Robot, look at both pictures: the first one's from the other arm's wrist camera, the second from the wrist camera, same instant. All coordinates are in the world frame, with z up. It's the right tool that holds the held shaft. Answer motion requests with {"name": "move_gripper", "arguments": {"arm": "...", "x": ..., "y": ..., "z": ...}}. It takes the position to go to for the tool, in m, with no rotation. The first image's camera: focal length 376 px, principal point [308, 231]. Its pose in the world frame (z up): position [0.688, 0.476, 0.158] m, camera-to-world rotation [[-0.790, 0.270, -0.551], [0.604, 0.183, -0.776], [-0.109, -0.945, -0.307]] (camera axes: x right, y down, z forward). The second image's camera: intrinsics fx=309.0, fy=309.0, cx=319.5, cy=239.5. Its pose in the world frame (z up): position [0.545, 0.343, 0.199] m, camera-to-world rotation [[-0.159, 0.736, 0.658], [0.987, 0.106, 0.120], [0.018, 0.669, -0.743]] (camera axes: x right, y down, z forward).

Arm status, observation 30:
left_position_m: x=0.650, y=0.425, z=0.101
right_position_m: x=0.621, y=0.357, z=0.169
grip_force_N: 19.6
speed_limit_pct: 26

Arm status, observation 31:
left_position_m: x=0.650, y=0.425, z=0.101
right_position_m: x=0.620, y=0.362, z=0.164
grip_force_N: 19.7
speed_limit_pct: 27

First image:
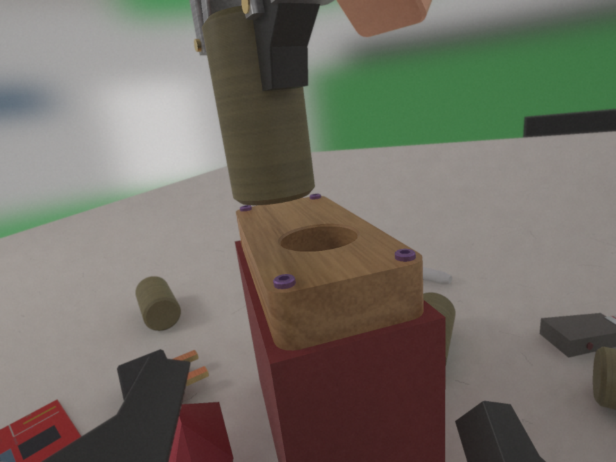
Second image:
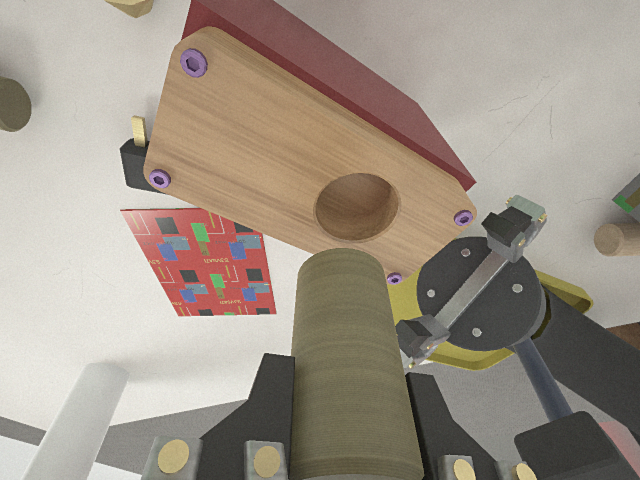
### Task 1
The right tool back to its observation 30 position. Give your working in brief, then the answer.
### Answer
Now at x=0.620, y=0.362, z=0.164
Move by x=0.001, y=-0.005, z=0.005
x: 0.620 + 0.001 = 0.621
y: 0.362 - 0.005 = 0.357
z: 0.164 + 0.005 = 0.169
Answer: {"name": "move_gripper", "arguments": {"arm": "right", "x": 0.621, "y": 0.357, "z": 0.169}}
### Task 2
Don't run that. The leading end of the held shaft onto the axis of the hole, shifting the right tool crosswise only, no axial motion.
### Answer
{"name": "move_gripper", "arguments": {"arm": "right", "x": 0.606, "y": 0.366, "z": 0.164}}
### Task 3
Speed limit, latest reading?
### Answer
27%
